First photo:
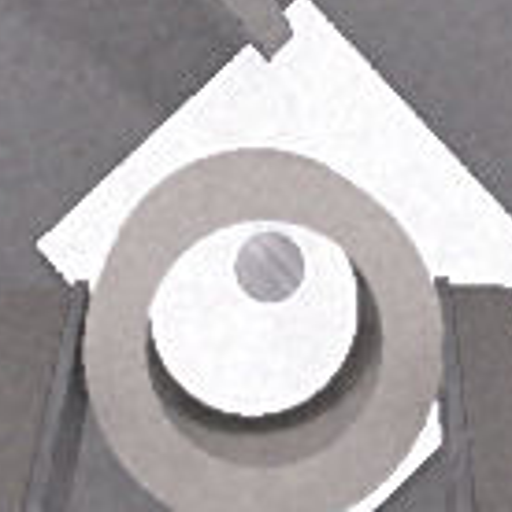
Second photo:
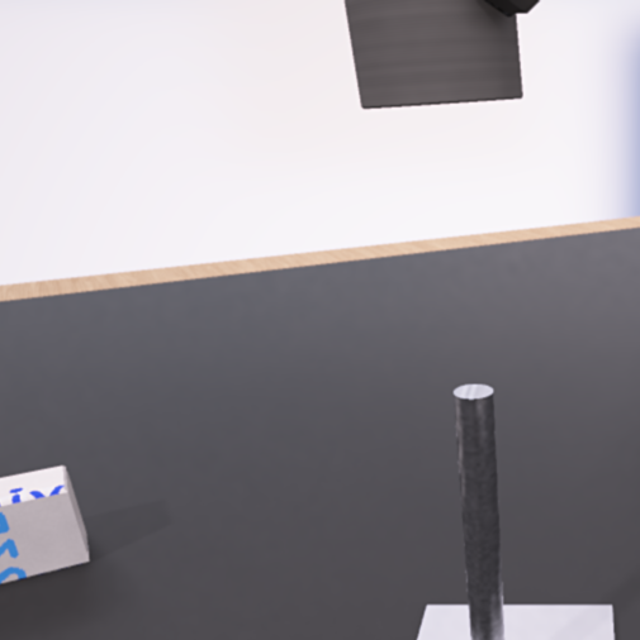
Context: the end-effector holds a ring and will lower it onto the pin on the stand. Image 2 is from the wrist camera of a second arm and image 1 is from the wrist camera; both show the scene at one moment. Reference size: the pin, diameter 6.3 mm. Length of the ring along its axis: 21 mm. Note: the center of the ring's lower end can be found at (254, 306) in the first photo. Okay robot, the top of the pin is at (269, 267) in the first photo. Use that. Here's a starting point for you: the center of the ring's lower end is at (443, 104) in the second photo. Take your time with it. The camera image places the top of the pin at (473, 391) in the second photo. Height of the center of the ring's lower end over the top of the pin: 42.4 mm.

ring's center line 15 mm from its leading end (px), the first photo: (261, 332)
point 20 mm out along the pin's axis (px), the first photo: (262, 296)
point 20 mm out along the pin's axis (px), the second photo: (466, 266)
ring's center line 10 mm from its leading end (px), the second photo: (433, 20)
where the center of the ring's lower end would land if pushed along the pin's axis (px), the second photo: (462, 394)
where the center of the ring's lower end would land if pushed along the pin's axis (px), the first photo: (270, 241)

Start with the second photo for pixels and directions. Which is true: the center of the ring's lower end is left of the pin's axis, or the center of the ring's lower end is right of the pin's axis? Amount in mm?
1.8 mm left

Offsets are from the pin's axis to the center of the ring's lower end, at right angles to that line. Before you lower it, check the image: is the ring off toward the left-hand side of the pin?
Yes

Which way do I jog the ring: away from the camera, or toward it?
away

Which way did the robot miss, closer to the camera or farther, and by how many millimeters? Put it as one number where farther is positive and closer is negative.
-1.3 mm

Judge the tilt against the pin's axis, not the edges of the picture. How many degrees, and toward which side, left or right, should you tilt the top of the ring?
3 degrees, right

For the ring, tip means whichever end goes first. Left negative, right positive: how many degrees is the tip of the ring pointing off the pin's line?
3°

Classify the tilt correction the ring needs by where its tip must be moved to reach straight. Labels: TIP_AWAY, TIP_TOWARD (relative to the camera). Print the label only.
TIP_AWAY

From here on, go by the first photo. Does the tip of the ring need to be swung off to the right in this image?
Yes.

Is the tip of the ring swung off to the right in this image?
No.
